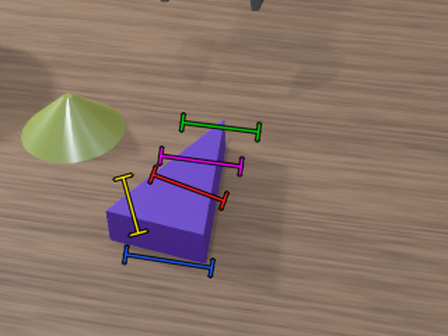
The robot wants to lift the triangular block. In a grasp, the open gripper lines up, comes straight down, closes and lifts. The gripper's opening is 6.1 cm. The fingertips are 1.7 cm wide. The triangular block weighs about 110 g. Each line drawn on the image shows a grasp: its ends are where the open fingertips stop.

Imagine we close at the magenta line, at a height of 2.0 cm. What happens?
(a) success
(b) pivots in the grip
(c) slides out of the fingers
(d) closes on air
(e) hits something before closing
a
